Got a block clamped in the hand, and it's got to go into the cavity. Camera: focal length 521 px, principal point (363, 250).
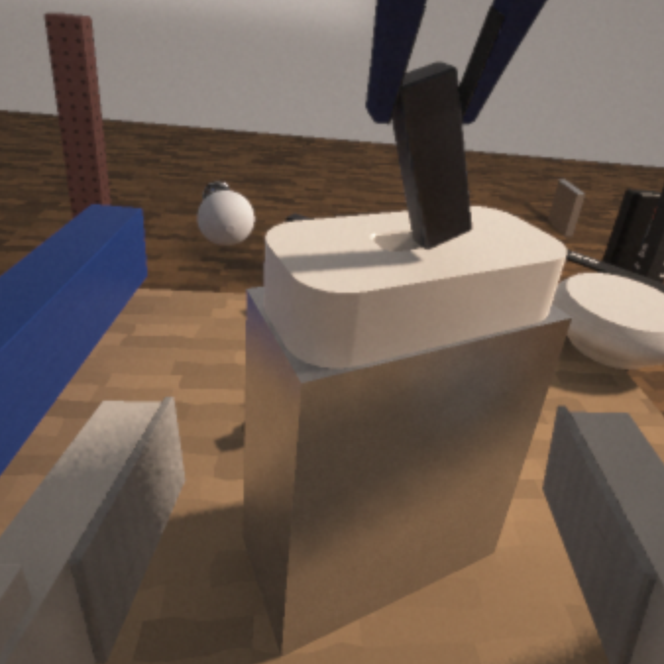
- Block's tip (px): (442, 234)
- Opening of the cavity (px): (405, 239)
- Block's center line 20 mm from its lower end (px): (433, 166)
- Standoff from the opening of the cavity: 6 mm
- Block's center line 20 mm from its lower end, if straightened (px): (456, 160)
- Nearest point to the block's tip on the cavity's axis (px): (408, 220)
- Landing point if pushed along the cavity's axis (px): (438, 254)
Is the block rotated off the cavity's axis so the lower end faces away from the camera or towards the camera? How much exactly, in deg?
13° away
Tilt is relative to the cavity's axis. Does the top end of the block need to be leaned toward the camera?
No
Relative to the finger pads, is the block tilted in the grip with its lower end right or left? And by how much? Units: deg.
20° right
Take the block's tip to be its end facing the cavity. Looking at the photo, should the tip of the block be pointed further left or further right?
It should be pointed further left.
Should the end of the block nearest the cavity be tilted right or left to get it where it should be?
left
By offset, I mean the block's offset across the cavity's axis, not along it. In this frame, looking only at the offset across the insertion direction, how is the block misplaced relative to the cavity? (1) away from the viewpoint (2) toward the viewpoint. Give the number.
2
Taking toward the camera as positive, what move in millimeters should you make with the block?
-6 mm
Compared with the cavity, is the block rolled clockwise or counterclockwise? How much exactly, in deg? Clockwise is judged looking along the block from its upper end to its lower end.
3° clockwise
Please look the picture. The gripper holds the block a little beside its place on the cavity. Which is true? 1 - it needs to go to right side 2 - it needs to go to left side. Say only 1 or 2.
2
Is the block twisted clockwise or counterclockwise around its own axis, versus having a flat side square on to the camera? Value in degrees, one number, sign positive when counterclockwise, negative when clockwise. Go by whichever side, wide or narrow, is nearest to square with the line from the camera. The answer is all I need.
28
